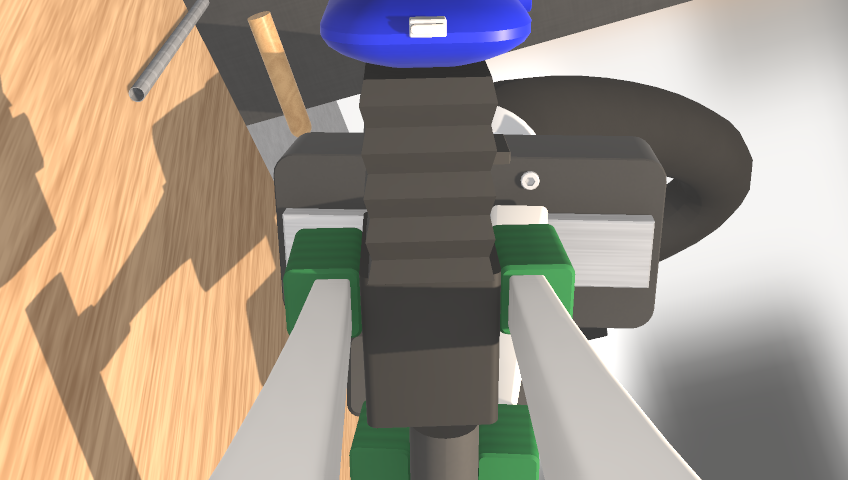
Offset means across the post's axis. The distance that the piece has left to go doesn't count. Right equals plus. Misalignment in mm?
-2.1 mm
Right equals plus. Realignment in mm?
2.1 mm
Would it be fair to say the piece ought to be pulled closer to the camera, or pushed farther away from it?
pushed
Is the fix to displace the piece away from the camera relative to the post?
Yes
